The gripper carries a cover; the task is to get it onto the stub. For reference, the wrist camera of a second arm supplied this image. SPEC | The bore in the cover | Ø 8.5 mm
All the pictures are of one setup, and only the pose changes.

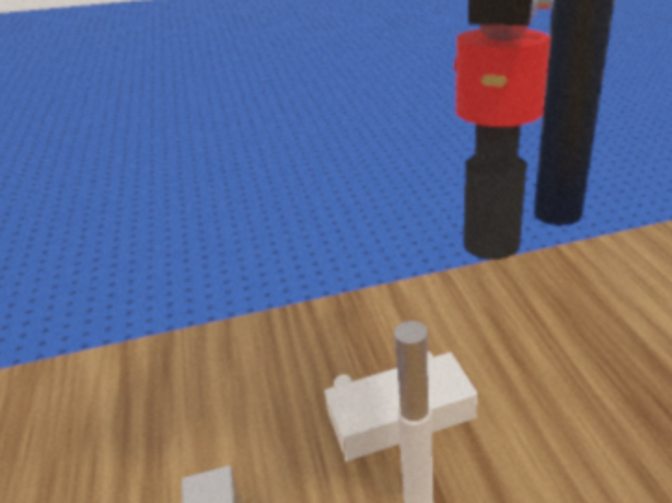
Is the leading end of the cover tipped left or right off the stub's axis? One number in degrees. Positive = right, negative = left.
0
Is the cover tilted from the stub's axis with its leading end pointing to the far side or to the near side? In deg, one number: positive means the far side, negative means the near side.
-4
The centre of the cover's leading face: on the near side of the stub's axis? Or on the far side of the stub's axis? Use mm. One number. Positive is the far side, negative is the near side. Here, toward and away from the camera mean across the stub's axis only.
23.6
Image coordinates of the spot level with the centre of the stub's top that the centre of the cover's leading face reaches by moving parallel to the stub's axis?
(489, 274)
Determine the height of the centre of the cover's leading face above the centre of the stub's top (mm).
8.9 mm

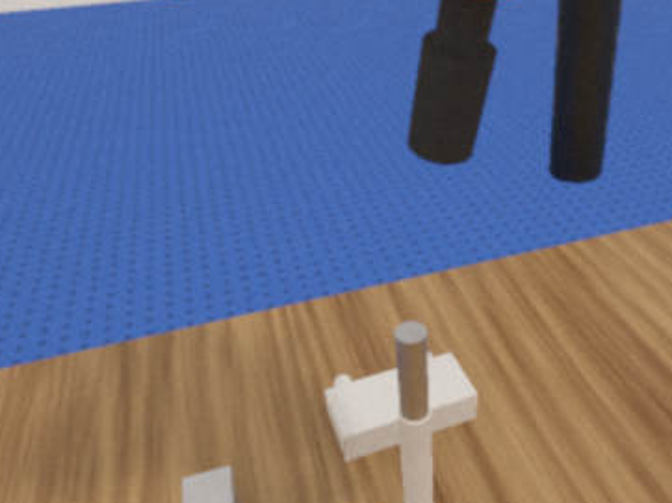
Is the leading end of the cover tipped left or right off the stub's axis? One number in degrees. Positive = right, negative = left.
-10
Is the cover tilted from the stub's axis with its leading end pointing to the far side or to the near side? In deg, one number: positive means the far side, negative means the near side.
7
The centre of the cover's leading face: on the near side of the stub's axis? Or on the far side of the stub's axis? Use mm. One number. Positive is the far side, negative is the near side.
16.4
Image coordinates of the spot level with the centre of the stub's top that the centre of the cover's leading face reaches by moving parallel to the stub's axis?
(440, 289)
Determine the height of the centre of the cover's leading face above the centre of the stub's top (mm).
38.9 mm

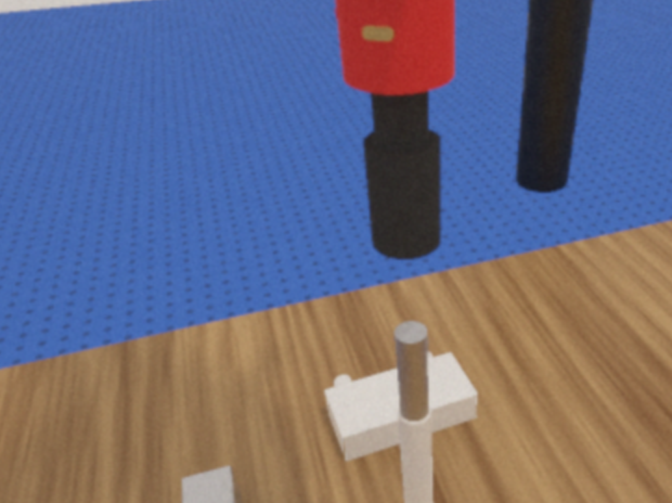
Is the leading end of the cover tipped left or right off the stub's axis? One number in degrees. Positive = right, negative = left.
0
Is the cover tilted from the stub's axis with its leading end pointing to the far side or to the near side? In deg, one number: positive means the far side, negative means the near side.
0
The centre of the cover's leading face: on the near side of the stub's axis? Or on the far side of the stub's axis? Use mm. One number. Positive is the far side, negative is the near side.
0.0
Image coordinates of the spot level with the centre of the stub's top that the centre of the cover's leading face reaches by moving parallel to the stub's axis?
(410, 332)
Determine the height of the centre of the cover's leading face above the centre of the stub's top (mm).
25.5 mm

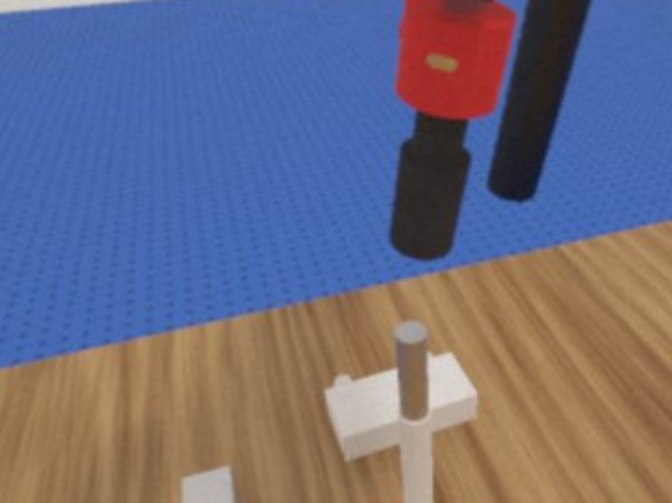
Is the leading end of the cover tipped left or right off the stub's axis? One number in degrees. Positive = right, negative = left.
-9
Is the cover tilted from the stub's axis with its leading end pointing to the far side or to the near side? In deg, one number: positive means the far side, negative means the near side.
4
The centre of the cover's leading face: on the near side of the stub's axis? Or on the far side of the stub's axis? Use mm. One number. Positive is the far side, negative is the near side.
8.0
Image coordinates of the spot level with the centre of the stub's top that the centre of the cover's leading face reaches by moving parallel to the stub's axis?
(422, 310)
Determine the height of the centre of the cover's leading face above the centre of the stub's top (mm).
20.1 mm

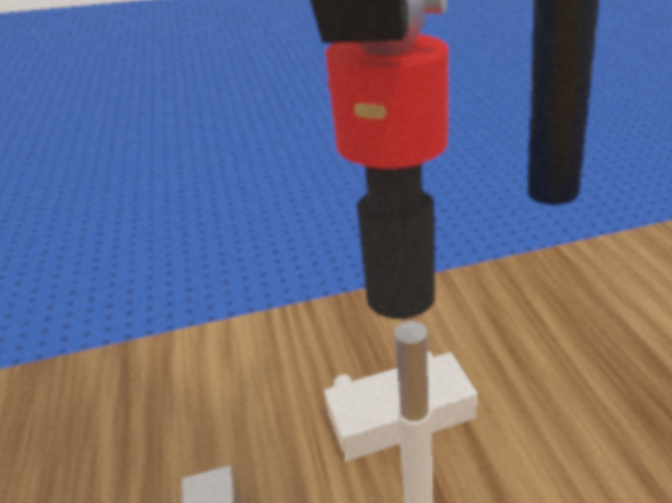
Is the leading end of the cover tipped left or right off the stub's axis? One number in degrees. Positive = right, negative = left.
0
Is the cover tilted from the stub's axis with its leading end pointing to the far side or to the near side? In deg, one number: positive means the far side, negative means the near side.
0
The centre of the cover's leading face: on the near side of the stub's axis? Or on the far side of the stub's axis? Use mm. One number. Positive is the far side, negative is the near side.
-7.7
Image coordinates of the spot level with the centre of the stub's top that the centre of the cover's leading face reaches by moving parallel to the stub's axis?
(404, 354)
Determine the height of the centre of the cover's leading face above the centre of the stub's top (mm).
16.4 mm

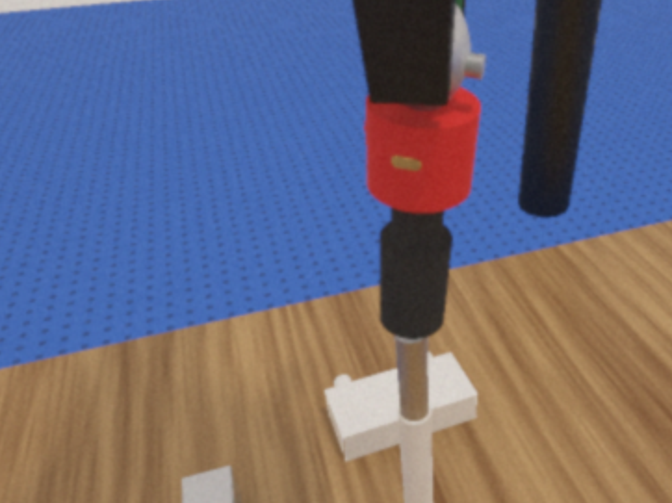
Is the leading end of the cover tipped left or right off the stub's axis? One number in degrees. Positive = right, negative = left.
-4
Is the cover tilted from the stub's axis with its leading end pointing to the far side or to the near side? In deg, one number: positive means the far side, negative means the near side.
4
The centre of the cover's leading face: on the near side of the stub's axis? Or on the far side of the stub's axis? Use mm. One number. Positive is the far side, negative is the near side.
-3.8
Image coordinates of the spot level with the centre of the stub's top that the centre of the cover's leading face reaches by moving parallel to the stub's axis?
(413, 342)
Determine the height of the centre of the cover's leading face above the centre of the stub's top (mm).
7.8 mm

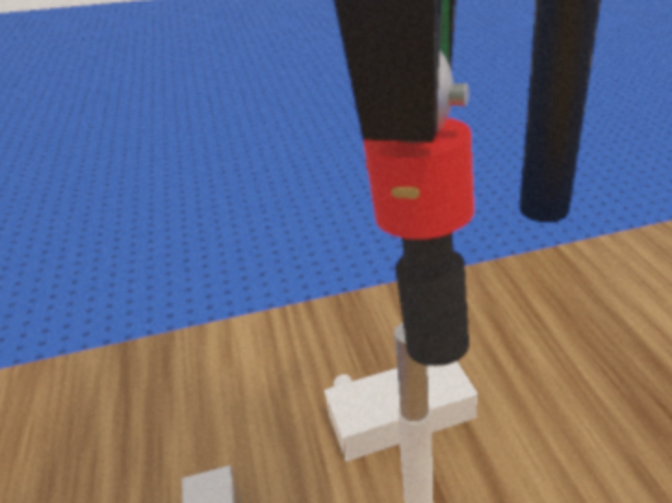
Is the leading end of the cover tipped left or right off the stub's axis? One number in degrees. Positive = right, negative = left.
4
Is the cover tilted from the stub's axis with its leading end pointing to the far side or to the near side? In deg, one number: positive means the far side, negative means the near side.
-2
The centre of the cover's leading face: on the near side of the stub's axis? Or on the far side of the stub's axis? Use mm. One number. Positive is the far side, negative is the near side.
-5.9
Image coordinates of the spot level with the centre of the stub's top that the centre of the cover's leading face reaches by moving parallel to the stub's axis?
(437, 348)
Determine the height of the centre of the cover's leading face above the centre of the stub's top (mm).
0.7 mm

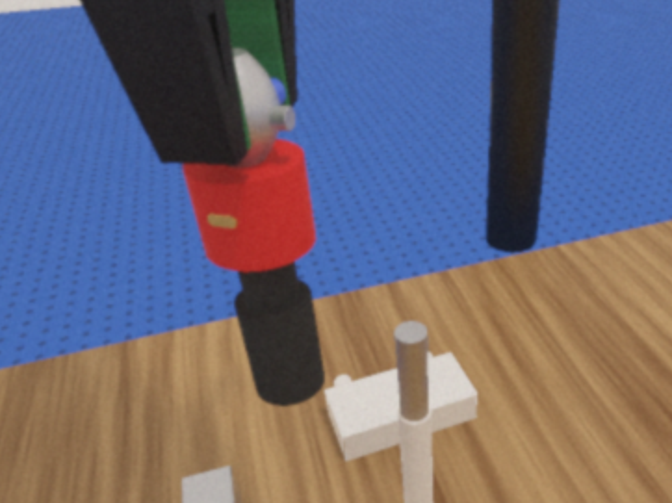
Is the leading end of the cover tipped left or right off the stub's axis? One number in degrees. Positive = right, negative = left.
-1
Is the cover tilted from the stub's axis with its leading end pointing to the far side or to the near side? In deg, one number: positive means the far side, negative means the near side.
-3
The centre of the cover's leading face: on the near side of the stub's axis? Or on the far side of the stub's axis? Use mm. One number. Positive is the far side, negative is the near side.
-13.2
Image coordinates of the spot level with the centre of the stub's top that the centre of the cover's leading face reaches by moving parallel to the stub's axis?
(292, 389)
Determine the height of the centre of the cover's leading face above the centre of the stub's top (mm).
2.0 mm
